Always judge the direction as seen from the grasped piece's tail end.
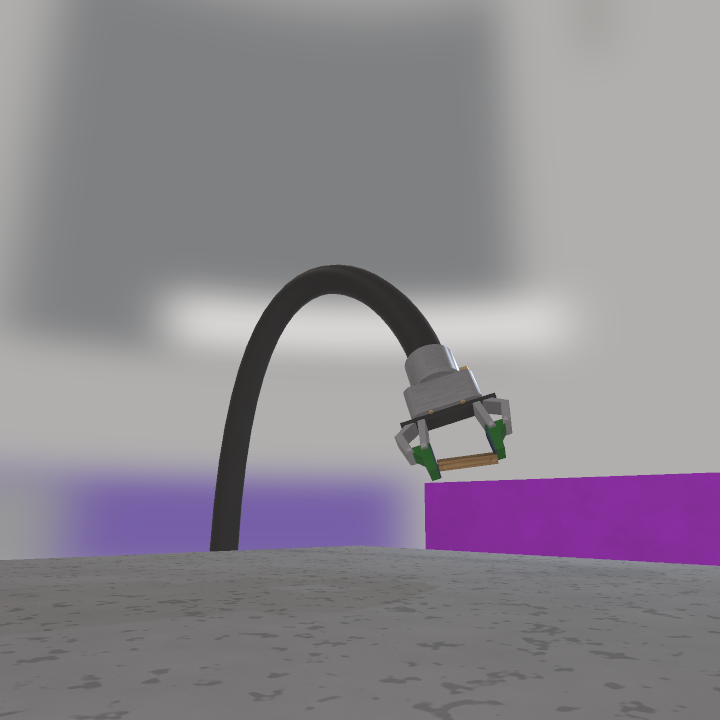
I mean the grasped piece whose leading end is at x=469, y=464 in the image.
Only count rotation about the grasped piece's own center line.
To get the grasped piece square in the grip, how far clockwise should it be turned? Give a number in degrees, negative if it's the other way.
+10
